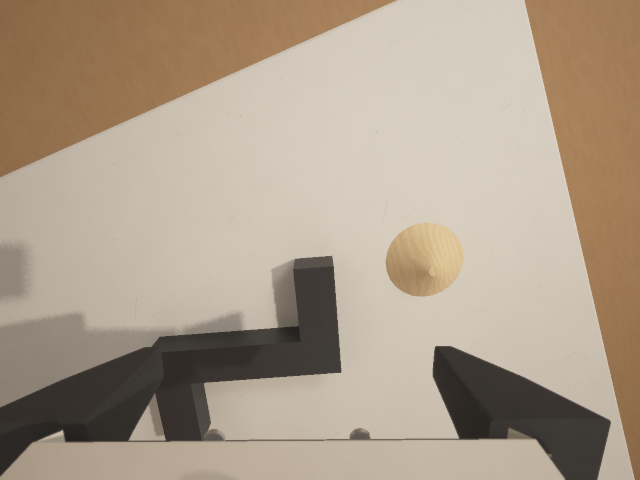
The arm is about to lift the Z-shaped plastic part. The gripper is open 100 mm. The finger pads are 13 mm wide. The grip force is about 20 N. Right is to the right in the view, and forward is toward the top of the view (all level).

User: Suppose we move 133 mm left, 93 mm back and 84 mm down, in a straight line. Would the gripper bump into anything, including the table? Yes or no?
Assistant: No
